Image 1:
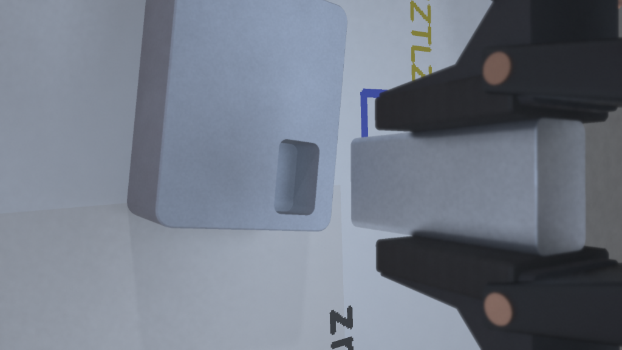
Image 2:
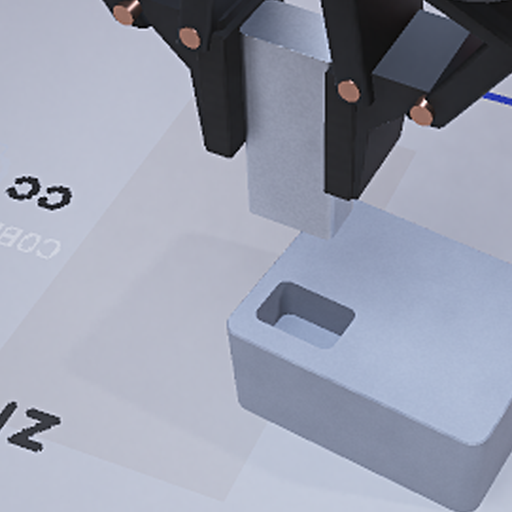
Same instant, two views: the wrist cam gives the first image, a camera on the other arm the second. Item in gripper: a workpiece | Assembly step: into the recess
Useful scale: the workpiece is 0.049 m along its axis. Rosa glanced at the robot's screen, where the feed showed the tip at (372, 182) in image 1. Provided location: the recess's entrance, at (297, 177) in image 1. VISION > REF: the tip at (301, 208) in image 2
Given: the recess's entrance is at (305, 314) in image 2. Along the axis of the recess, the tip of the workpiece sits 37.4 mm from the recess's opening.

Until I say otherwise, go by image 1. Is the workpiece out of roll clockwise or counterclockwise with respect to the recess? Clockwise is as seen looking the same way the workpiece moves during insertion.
counterclockwise
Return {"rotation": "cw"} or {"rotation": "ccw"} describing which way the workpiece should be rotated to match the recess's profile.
{"rotation": "cw"}
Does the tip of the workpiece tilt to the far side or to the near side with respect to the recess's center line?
far side
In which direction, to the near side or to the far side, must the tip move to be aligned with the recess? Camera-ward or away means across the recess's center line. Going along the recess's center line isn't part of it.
far side
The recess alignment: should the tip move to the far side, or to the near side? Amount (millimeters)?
1.2 mm to the far side
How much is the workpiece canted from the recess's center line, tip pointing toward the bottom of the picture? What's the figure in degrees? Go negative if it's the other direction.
1.3
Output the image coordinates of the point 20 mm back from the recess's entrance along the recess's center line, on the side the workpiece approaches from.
(335, 180)
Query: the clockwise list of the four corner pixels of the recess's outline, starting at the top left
(279, 138), (320, 143), (314, 215), (273, 213)
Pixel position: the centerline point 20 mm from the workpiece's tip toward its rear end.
(431, 183)
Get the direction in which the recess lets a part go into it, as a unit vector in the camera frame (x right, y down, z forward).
[-0.55, -0.03, 0.83]
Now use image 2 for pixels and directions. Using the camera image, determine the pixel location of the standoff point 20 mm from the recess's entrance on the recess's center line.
(301, 262)
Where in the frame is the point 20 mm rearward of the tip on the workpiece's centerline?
(300, 141)
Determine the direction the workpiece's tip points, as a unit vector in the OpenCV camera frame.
[-0.08, 0.63, 0.78]
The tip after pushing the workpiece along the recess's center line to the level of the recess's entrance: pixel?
(307, 311)
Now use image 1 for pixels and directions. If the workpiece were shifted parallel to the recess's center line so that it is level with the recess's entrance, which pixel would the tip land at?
(294, 177)
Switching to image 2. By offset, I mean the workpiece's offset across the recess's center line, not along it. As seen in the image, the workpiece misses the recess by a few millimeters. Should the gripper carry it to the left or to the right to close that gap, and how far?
To the left, 0.7 mm
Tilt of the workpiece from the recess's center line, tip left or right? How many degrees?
2.5° left
